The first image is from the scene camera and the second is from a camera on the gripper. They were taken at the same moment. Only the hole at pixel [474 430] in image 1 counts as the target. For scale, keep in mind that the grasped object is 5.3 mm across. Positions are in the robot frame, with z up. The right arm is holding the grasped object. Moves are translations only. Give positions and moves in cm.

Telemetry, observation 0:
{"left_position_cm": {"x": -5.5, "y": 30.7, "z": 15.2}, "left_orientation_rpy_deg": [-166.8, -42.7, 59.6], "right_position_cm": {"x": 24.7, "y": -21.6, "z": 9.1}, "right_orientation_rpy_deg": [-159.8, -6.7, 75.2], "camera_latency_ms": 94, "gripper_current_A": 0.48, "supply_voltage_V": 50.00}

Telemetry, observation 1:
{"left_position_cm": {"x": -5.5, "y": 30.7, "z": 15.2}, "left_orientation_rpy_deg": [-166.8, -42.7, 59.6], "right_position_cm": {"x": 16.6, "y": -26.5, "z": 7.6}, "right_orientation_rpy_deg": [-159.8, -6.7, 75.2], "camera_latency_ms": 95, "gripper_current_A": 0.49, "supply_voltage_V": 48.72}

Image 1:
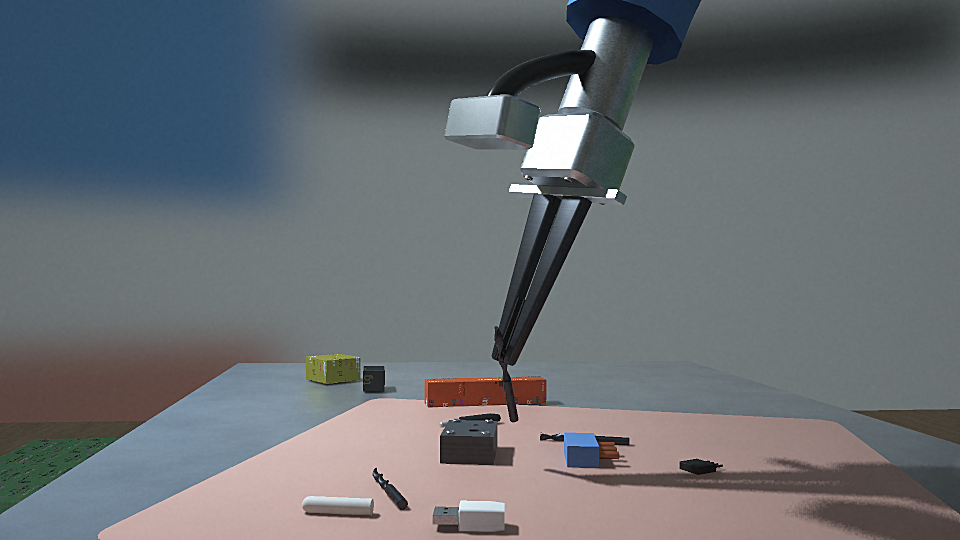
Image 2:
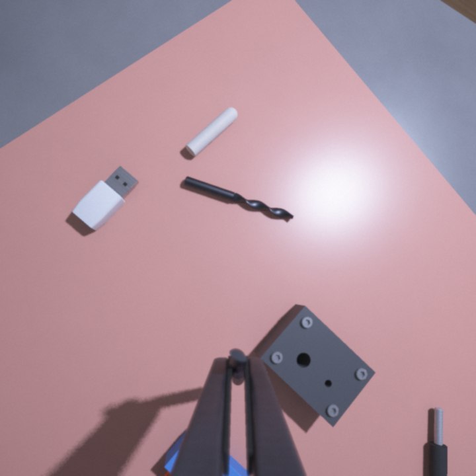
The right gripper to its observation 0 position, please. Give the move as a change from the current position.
{"x": 8.1, "y": 4.9, "z": 1.5}
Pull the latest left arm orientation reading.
[-166.8, -42.7, 59.6]
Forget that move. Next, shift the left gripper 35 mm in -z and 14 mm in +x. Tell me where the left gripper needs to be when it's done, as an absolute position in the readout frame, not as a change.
{"x": -4.1, "y": 30.7, "z": 11.7}
